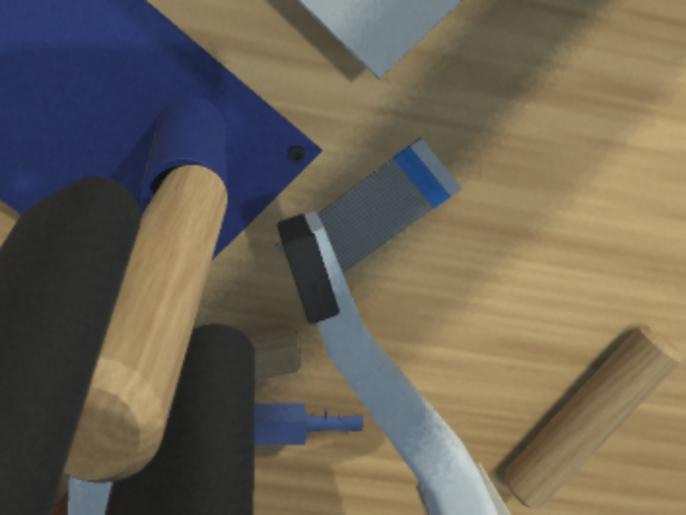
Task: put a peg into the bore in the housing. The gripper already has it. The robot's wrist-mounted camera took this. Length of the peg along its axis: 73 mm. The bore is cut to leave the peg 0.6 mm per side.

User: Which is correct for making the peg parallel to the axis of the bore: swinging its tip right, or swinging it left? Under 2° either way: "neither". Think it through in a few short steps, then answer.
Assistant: Tip at (194, 195)
50 mm back along its center line: (141, 315)
If it were straight, that would be at (181, 367)
The difference has a component of 44.3 px left
At about 7.3 px/mm, that's 44.3 / 7.3 = 6.1 mm
Its back end leans asin(6.1 / 50) = 7° that way, so its tip points right
So: Left
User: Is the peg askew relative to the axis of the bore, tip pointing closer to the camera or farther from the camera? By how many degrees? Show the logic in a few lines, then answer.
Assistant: Tip at (194, 195)
50 mm back along its center line: (141, 315)
If it were straight, that would be at (181, 367)
The difference has a component of 44.5 px closer to the camera
At about 6.02 px/mm, that's 44.5 / 6.02 = 7.4 mm
Its back end leans asin(7.4 / 50) = 9° that way, so its tip points farther from the camera
So: Farther, 9°
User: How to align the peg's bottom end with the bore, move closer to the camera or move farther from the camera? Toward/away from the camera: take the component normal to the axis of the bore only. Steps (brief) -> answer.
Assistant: Tip at (194, 195), bore at (183, 197)
Gap along the axis ≈ 4.5 mm
Pushed straight in, it lands at (195, 185)
Its miss has a component of 13.3 px closer to the camera
Scale that way ≈ 4.09 px/mm
Offset = 13.3 / 4.09 = 3.3 mm
So: Farther
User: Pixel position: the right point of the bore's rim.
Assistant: (218, 200)
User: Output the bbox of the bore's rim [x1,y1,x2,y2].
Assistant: [147, 165, 218, 228]
